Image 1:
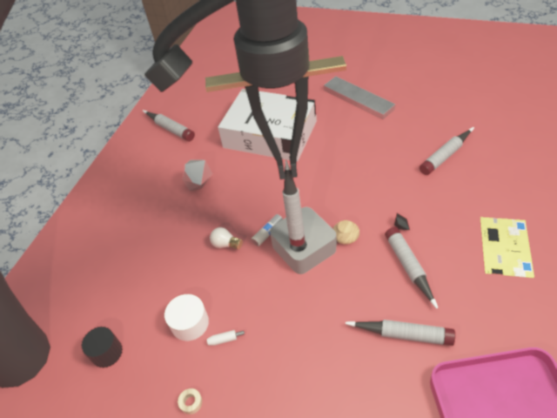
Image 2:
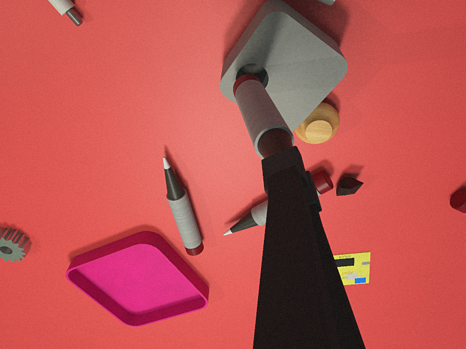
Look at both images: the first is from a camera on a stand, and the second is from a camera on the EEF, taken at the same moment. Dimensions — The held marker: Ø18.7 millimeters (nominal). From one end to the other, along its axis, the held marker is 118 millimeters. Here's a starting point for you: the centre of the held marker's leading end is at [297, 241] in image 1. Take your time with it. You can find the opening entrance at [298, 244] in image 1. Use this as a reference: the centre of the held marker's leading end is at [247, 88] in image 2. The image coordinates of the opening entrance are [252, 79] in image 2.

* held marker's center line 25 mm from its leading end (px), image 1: [295, 226]
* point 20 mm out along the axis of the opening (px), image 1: [297, 235]
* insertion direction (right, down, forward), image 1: [0.10, 0.64, 0.76]
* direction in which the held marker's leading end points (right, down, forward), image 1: [0.13, 0.77, 0.62]
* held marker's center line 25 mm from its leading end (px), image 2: [254, 102]
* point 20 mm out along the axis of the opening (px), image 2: [252, 92]
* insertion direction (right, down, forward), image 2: [0.04, -0.61, 0.79]
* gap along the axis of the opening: 11.4 mm
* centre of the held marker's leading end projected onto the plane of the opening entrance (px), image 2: [247, 80]
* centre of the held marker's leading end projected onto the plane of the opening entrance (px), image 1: [298, 247]
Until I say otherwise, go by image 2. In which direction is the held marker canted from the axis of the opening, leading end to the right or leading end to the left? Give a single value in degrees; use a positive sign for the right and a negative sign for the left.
-9.8
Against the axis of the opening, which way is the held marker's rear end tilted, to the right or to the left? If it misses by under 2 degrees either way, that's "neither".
right
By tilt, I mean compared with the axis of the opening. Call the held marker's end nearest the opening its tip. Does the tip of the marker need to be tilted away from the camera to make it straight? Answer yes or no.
no
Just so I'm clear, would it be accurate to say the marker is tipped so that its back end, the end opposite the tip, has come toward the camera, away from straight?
Yes
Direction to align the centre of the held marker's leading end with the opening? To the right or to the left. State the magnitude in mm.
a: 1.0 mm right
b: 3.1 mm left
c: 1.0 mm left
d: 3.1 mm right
d
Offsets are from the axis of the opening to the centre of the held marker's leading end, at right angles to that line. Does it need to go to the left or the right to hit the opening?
right
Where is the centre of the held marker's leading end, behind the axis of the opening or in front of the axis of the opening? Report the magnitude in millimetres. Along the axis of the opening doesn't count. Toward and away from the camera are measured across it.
1.0 mm behind
